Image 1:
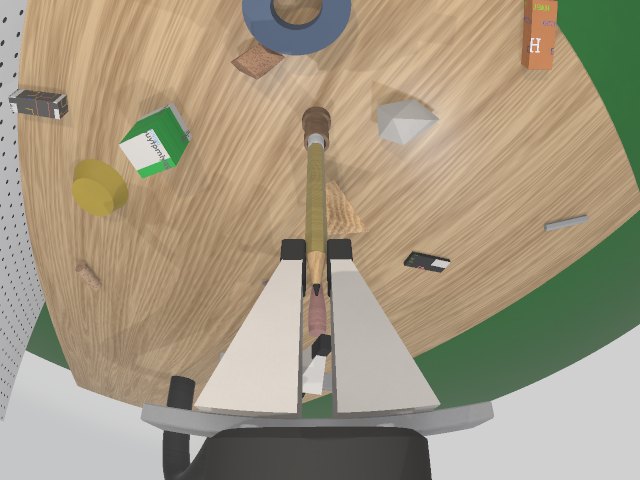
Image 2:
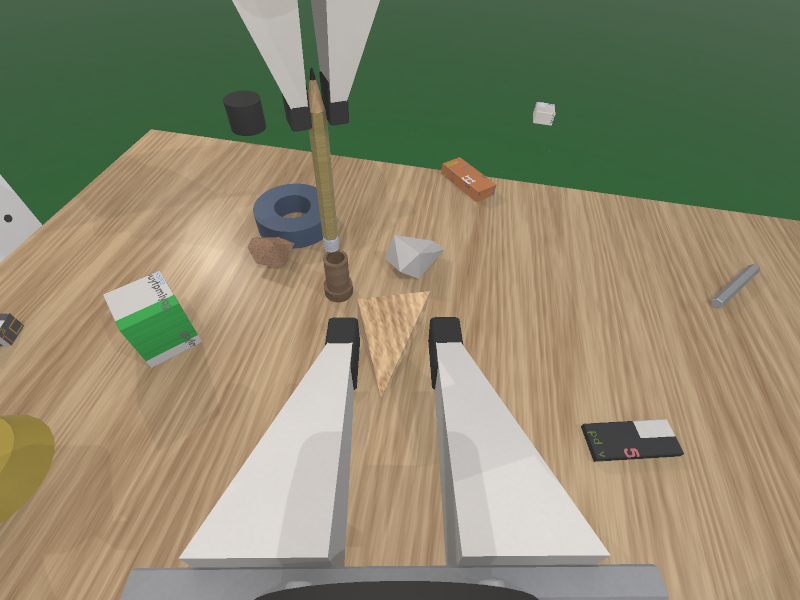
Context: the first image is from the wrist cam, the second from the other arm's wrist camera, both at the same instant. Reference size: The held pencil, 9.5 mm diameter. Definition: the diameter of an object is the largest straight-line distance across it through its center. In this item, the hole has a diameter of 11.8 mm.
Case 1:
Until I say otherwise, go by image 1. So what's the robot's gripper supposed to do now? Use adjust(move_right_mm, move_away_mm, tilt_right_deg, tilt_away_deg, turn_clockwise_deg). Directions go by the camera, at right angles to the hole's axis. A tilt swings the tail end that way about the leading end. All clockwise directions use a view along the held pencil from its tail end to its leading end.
adjust(0.4, 5.4, 0, 0, 0)
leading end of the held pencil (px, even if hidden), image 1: (315,139)
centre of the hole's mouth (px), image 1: (316,143)
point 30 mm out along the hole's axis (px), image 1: (316,172)
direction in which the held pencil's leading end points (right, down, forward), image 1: [-0.01, -0.72, 0.69]
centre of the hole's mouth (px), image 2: (335,257)
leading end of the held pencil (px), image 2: (331,248)
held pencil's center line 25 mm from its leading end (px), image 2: (328,217)
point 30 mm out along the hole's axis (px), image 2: (331,221)
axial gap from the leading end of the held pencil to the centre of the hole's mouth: 3.5 mm
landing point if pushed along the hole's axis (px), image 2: (332,252)
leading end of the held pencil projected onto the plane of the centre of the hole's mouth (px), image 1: (315,136)
